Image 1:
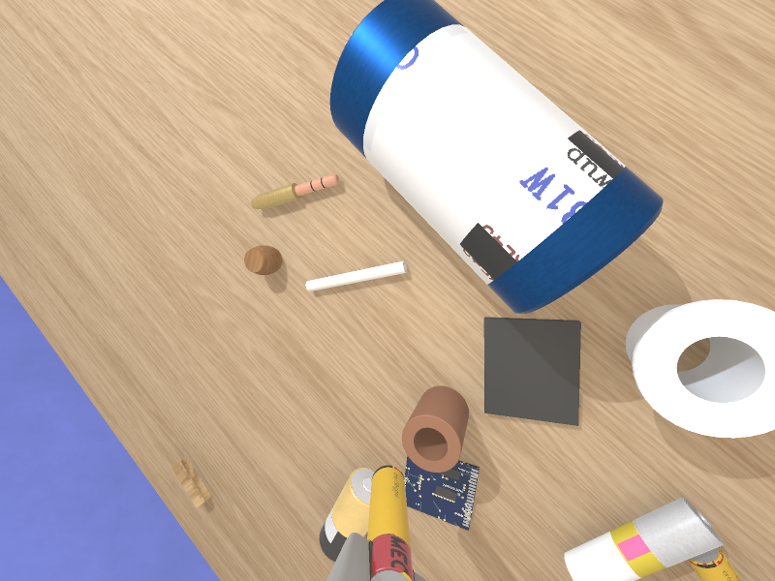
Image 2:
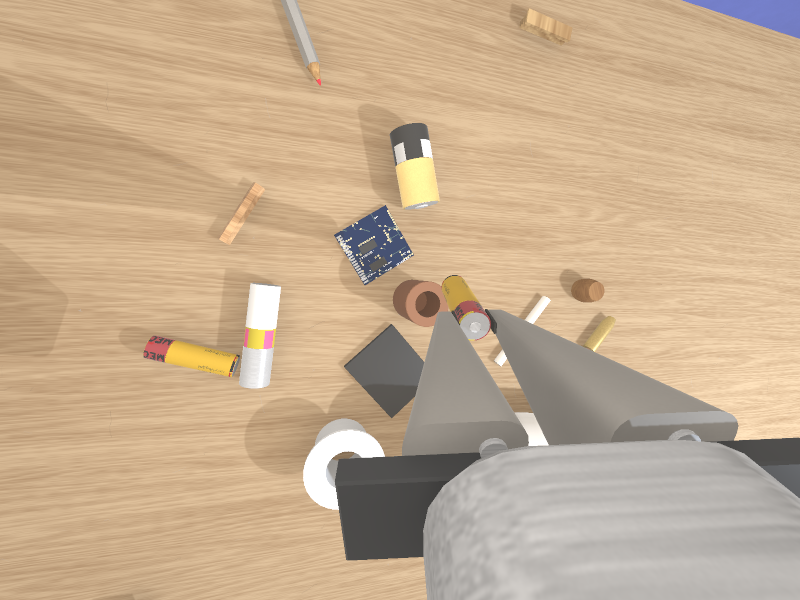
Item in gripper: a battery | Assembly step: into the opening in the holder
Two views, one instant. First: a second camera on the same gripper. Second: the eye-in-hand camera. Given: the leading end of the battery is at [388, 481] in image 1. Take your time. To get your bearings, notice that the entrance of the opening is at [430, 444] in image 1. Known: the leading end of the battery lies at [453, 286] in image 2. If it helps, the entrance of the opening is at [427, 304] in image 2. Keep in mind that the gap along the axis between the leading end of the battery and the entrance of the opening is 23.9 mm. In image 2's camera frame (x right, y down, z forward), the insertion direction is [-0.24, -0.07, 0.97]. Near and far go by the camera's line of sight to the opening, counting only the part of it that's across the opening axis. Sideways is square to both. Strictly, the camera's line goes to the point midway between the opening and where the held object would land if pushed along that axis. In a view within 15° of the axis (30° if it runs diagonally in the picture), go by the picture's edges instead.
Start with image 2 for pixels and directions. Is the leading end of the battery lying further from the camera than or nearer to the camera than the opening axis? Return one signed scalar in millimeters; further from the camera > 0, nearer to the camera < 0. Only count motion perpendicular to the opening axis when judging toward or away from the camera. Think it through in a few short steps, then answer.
Image 2: tip at [453, 286], opening at [427, 304]
Image 1: tip at [388, 481], opening at [430, 444]
Let g be the gap along the axis, d the offset away from image 2's camera, and s the offset downward in image 2
s ≈ -13.6 mm
In image 2 it looks 11.1 mm out along the axis: 0.34 g + 0.94 d + 0.09 s = 11.1
In image 1 it looks 21.1 mm out along the axis: 0.57 g - 0.44 d - 0.7 s = 21.1
Solving: g = 23.8 mm, d = 4.5 mm
Final answer: 4.5

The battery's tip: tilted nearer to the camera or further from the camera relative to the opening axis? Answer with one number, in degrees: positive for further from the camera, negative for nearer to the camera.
9

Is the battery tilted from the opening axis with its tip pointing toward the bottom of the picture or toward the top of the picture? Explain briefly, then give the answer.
Tip at [453, 286]
50 mm back along its center line: [474, 326]
If it were straight, that would be at [501, 292]
The difference has a component of 38.7 px toward the bottom of the picture
At about 2.35 px/mm, that's 38.7 / 2.35 = 16.5 mm
Its back end leans asin(16.5 / 50) = 19° that way, so its tip points toward the top of the picture
Final answer: up

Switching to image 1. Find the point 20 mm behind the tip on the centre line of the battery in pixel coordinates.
[388, 514]

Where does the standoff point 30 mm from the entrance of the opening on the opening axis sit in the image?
[414, 487]

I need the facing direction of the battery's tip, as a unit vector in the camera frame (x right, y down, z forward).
[0.00, -0.01, 1.00]

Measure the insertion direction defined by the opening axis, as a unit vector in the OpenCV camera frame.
[0.35, -0.10, 0.93]

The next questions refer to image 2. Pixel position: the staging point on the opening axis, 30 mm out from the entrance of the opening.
[445, 309]

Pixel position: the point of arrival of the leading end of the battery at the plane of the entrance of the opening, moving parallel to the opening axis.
[438, 284]

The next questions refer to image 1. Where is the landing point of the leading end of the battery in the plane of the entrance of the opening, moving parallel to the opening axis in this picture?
[404, 448]
